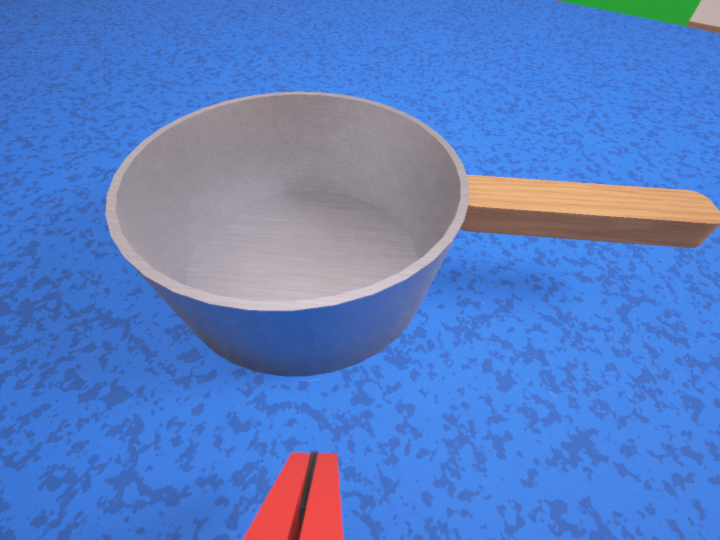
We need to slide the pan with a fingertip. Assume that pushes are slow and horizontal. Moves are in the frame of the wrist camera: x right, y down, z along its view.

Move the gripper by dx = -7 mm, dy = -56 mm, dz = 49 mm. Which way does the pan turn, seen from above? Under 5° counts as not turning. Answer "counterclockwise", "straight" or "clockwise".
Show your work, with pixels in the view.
The push goes from [314, 463] to [312, 276].
In the view, it goes mostly up.
The center of mass is at [314, 236]. Projected to the push's height, it's at [313, 226].
The push's line passes through the center of mass.
Pushing up, through the center of mass, slides it with almost no turn.
Answer: straight
